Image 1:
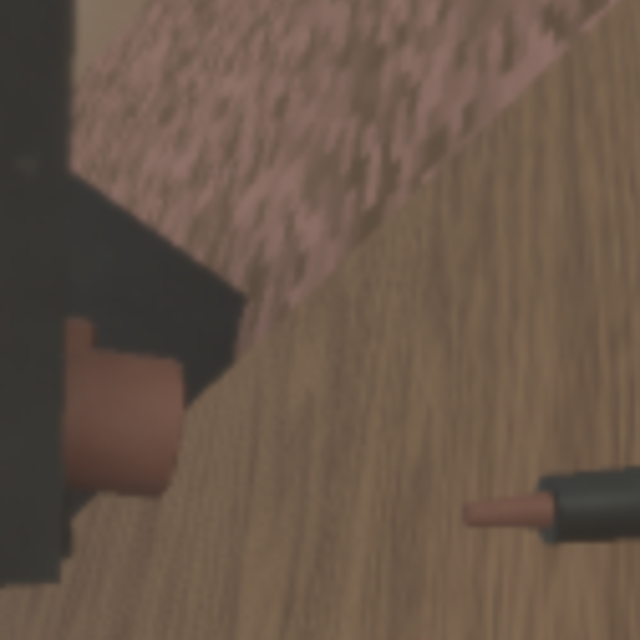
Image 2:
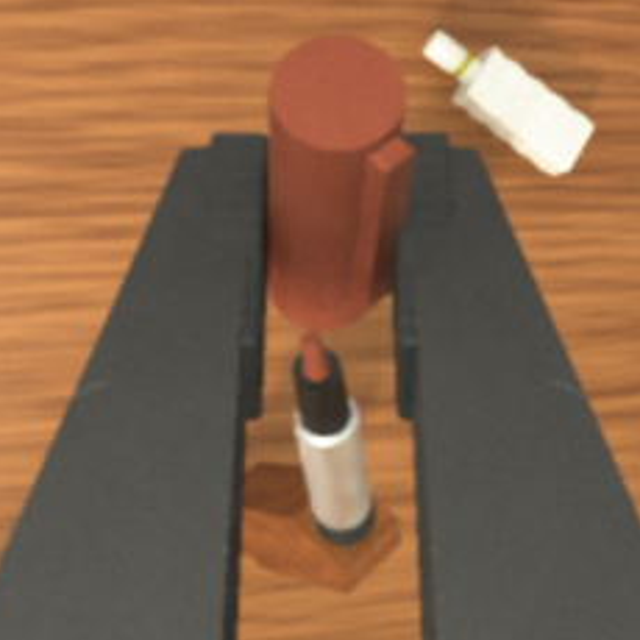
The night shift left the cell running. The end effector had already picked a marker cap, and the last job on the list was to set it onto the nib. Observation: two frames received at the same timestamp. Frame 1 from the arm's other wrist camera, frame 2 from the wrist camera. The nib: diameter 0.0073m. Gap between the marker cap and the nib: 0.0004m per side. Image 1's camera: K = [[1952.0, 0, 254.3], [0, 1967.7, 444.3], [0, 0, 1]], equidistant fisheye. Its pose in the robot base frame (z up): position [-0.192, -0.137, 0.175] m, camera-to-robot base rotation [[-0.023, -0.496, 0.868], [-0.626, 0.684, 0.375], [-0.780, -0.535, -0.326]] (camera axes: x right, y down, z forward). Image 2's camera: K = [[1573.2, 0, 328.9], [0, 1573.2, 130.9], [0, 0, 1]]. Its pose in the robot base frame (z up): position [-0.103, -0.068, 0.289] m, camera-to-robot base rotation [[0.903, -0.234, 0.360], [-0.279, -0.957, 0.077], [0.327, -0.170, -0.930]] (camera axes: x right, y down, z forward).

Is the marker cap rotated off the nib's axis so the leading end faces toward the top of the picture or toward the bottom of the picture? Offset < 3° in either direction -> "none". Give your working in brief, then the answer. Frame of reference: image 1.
Leading end at (167, 430)
10 mm back along its center line: (53, 415)
If it were straight, that would be at (52, 436)
The difference has a component of 20.3 px toward the top of the picture
At about 11.85 px/mm, that's 20.3 / 11.85 = 1.7 mm
Its back end leans asin(1.7 / 10) = 10° that way, so its leading end points toward the bottom of the picture
=> down
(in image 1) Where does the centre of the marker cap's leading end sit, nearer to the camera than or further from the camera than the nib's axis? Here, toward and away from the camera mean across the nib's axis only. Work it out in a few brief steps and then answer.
Image 1: leading end at (167, 430), nib at (465, 515)
Image 2: leading end at (322, 281), nib at (310, 337)
Let g be the gap along the axis, d the offset away from image 1's camera, and s the offset downward in image 1
s ≈ -9.2 mm
In image 1 it looks 25.0 mm out along the axis: 0.94 g + 0.35 d + 0.01 s = 25.0
In image 2 it looks 2.3 mm across the axis (right is positive): 0.69 d - 0.73 s = 2.3
Solving: g = 29.1 mm, d = -6.4 mm
=> nearer
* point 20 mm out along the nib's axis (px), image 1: (258, 529)
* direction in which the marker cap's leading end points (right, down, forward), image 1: [0.96, 0.12, 0.27]
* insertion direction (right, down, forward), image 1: [0.97, -0.05, 0.24]
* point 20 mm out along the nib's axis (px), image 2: (294, 250)
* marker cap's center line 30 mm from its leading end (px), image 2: (333, 141)
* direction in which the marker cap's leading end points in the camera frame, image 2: [-0.04, 0.52, 0.86]
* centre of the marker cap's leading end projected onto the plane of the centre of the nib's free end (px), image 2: (343, 408)
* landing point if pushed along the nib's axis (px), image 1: (484, 413)
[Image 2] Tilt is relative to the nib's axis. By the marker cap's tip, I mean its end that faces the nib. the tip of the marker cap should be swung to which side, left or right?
right
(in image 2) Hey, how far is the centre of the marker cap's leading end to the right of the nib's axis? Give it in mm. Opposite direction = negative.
2.5
